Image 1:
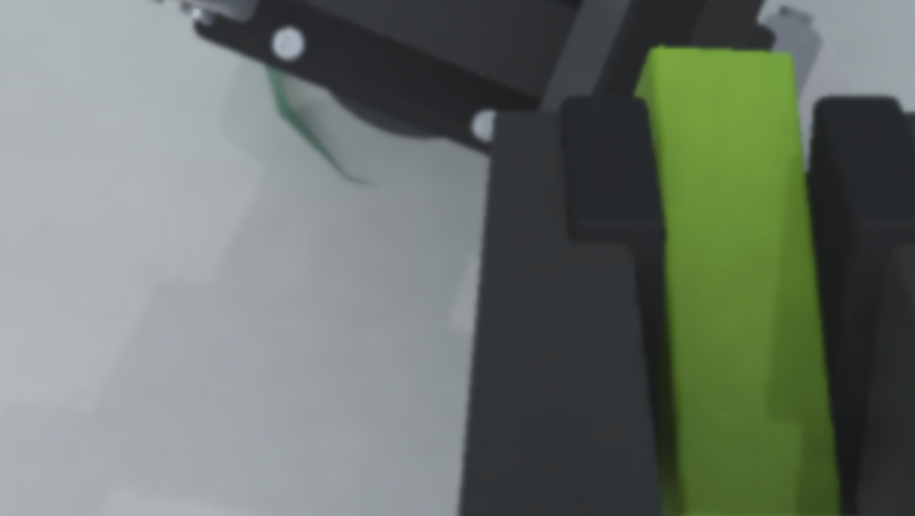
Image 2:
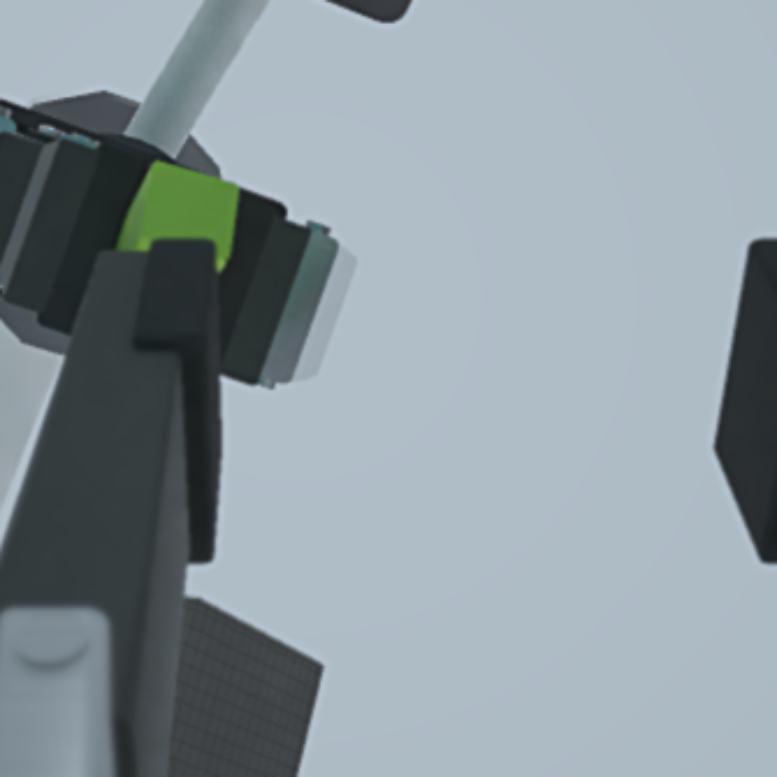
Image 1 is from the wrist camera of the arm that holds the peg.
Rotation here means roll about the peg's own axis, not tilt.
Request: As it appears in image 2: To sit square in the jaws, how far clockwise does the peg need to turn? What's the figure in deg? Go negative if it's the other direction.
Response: +6
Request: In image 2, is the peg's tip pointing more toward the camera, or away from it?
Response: toward
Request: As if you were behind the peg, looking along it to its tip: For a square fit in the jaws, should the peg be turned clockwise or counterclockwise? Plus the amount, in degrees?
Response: counterclockwise, 6 deg
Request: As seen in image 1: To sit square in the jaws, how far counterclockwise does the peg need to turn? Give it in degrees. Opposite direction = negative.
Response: +6
